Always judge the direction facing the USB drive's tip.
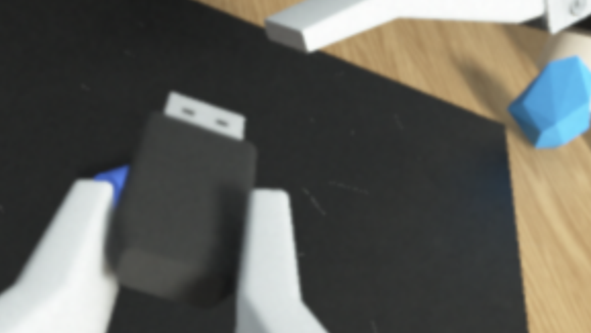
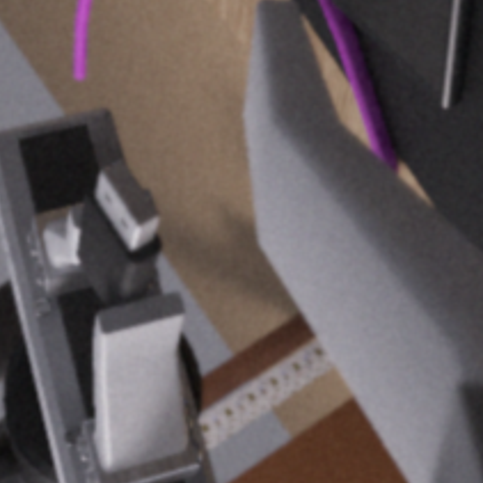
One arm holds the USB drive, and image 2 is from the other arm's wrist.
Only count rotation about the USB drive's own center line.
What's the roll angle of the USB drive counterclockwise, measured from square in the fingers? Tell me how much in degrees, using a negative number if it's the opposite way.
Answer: 17

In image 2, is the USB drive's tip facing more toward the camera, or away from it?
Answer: Toward

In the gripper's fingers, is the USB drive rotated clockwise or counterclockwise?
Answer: Counterclockwise
